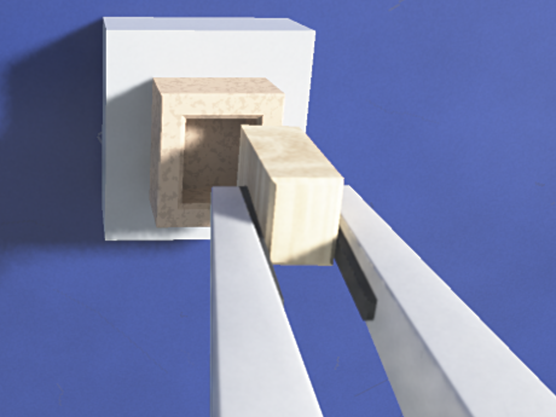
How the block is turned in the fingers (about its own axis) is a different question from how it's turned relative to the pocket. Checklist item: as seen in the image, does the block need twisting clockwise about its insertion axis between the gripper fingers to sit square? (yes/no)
No

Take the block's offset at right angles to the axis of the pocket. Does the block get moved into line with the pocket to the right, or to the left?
left

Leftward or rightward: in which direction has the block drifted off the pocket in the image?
Rightward

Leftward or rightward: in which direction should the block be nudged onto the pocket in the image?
Leftward

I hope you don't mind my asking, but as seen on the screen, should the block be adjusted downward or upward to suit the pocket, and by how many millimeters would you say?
Downward, 1.1 mm

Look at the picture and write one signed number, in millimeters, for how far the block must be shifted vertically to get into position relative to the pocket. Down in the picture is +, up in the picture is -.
+1.1 mm

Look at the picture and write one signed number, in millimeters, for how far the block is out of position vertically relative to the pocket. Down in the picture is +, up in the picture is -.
-1.1 mm

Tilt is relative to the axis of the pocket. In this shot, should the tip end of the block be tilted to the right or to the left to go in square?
It should be tilted to the left.

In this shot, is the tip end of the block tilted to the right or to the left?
It's tilted to the right.
